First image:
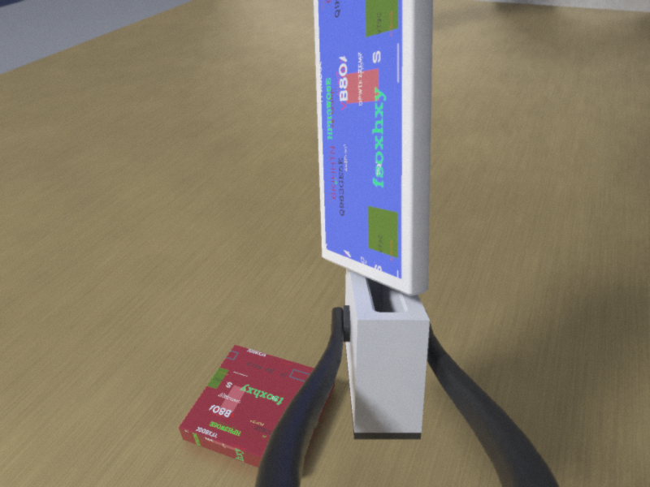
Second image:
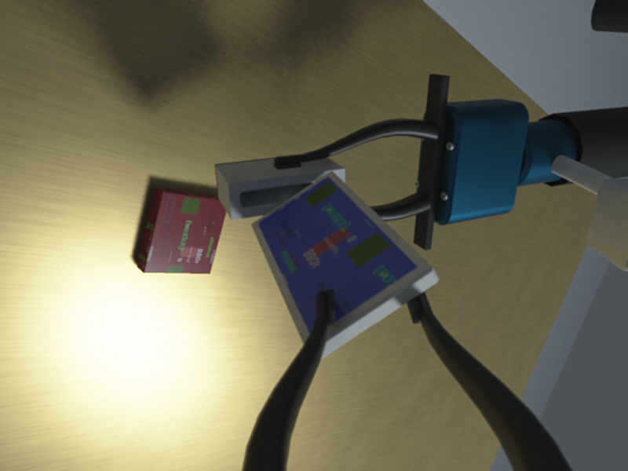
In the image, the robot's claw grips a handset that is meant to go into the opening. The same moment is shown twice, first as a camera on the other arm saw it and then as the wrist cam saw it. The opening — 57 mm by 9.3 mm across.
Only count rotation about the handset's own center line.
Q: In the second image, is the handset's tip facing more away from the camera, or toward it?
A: Away

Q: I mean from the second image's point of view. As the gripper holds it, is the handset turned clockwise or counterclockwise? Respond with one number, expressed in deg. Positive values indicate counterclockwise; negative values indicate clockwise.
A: 28

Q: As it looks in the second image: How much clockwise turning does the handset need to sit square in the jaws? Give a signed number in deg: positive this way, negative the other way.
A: 28

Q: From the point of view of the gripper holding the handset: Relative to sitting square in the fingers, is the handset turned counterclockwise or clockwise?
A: Counterclockwise

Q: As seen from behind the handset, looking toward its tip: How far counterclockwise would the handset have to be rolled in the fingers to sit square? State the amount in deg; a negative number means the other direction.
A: -28
